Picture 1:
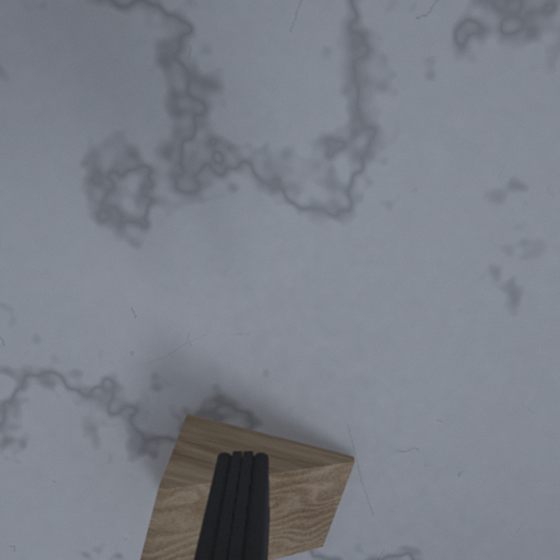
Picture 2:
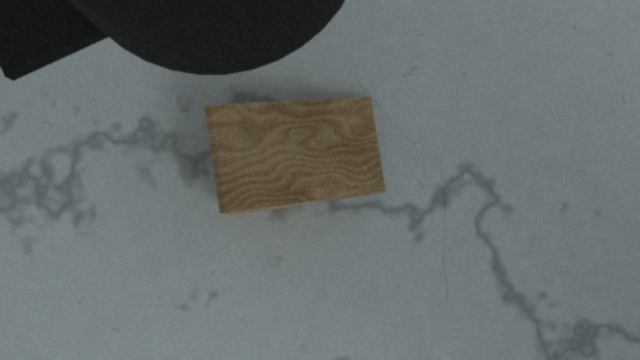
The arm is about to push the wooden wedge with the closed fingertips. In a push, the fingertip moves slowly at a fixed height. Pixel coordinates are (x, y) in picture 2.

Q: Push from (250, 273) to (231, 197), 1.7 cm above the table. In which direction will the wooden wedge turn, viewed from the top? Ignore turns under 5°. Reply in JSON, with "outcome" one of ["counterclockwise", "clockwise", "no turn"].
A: {"outcome": "clockwise"}
